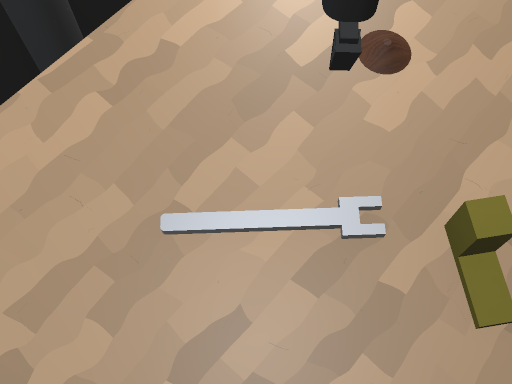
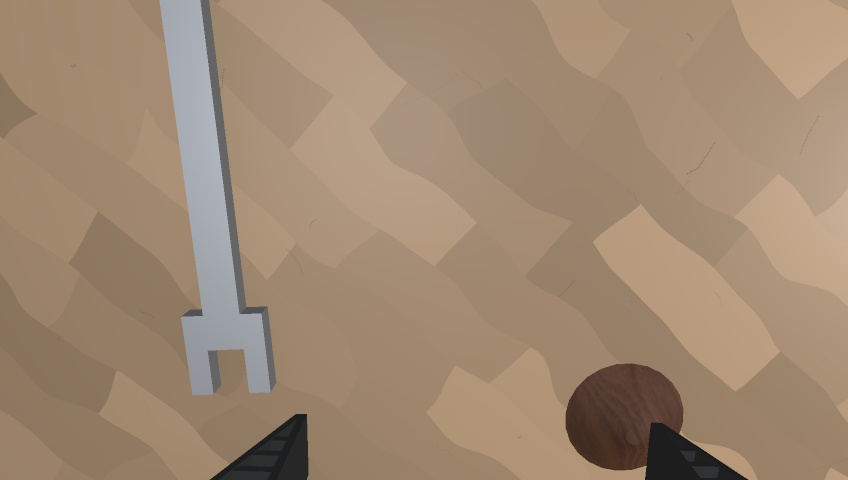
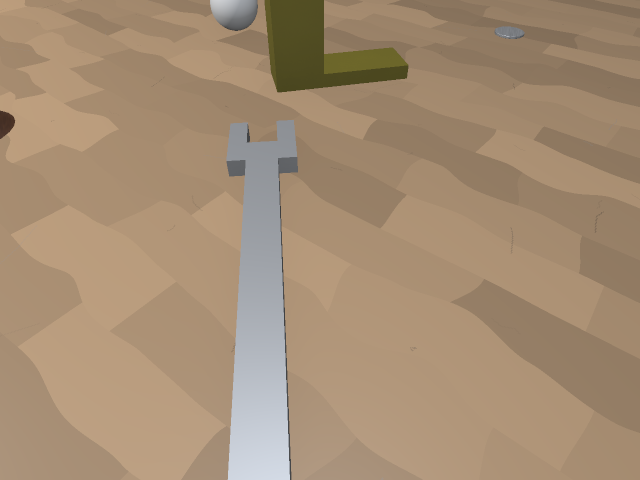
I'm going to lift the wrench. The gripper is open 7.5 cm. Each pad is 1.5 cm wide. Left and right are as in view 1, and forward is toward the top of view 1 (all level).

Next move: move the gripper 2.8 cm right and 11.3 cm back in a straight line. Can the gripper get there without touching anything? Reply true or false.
true
